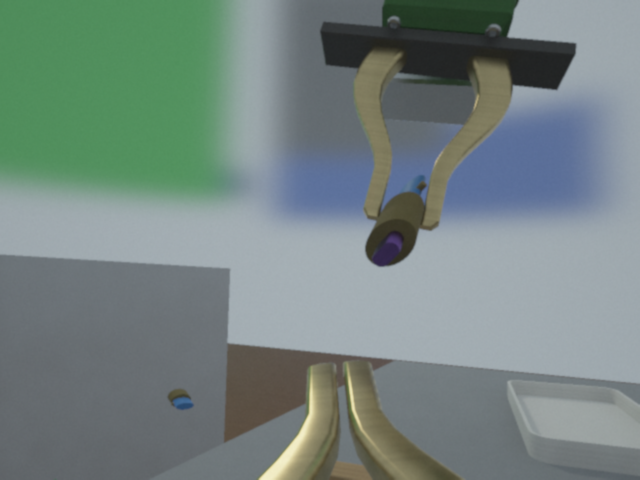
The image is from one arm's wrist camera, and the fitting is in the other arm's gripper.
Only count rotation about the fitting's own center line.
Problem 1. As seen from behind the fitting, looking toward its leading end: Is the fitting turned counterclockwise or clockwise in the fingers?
Counterclockwise

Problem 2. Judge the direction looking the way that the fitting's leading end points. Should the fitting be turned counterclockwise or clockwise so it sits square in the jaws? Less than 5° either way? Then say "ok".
Clockwise

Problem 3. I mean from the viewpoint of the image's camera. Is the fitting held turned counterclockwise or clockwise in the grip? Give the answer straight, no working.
Clockwise

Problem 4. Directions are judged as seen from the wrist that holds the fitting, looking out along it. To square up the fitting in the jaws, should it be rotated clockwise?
Yes
